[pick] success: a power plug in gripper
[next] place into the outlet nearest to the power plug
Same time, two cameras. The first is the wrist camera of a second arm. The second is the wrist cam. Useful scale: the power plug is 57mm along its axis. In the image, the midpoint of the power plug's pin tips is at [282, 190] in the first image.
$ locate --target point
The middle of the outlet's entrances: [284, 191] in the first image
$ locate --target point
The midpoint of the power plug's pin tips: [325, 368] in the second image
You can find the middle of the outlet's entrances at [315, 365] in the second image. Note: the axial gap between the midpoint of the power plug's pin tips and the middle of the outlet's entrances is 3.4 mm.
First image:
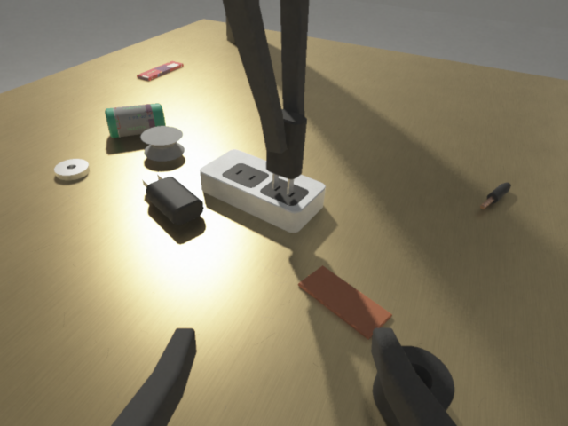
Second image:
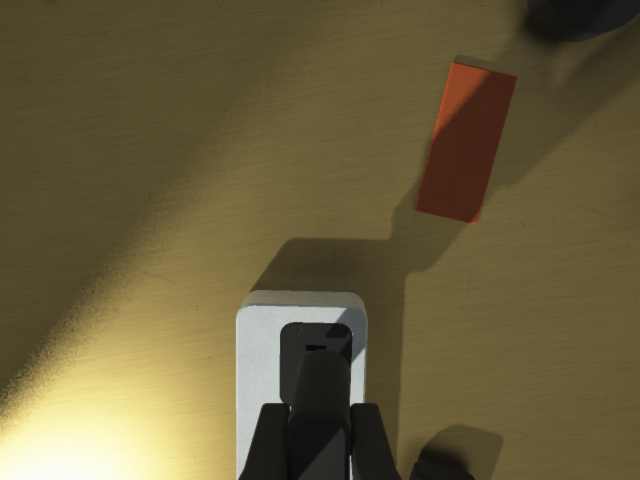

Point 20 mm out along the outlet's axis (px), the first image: [286, 168]
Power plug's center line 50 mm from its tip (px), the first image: [286, 125]
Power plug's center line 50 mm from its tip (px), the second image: [319, 446]
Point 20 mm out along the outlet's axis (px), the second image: [314, 389]
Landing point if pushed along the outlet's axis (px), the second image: [325, 365]
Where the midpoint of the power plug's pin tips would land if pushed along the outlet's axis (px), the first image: [282, 193]
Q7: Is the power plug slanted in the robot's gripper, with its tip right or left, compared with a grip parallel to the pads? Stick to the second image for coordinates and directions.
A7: Right
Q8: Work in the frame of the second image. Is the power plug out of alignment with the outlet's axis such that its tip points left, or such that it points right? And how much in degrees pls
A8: Right, 2 degrees
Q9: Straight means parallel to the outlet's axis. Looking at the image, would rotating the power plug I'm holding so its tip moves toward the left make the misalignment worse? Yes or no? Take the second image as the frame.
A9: No
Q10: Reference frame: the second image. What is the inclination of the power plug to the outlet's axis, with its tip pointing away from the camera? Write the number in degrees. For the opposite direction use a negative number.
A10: -1
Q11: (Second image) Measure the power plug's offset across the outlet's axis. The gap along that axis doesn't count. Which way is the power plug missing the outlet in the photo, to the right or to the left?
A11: It's missing it to the right.
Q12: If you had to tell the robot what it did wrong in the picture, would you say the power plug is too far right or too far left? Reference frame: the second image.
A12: I'd say it's too far right.
